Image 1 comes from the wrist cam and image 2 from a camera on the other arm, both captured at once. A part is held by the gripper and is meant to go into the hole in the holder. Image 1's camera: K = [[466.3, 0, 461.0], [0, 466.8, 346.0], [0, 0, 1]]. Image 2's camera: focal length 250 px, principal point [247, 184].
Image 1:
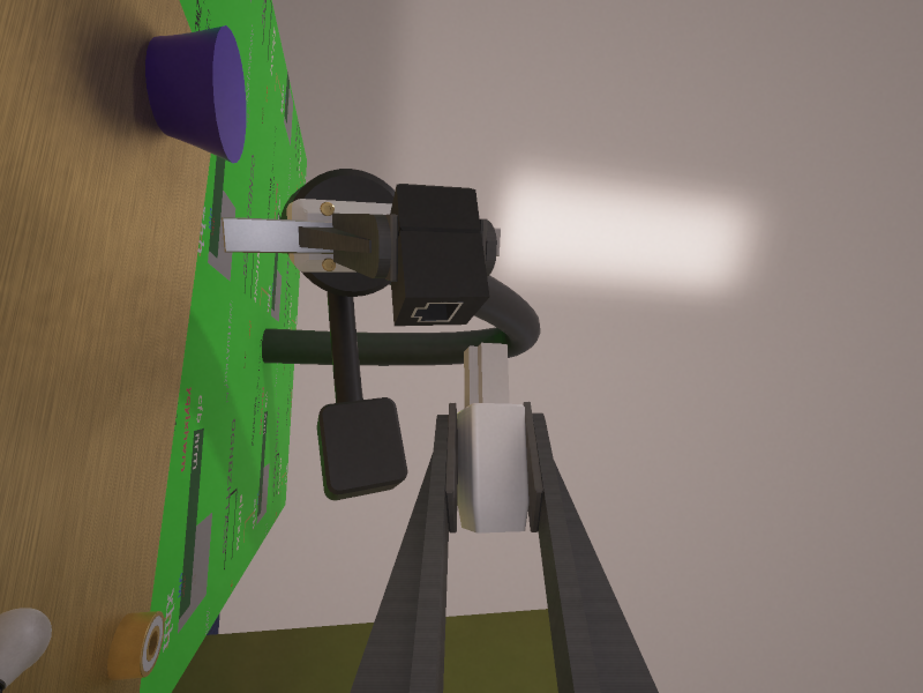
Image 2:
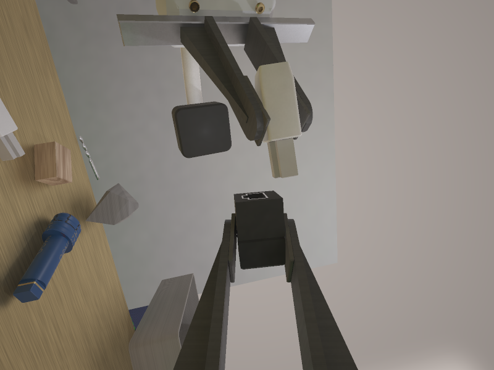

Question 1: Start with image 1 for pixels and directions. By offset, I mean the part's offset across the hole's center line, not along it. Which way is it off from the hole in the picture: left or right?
Right
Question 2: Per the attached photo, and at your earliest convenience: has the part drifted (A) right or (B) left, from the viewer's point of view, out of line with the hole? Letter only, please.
A
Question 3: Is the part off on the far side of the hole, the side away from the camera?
Yes
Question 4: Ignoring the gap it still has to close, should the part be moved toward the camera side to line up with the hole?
Yes
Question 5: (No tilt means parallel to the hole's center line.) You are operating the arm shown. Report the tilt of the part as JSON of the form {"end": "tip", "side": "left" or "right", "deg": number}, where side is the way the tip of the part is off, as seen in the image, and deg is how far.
{"end": "tip", "side": "right", "deg": 5}
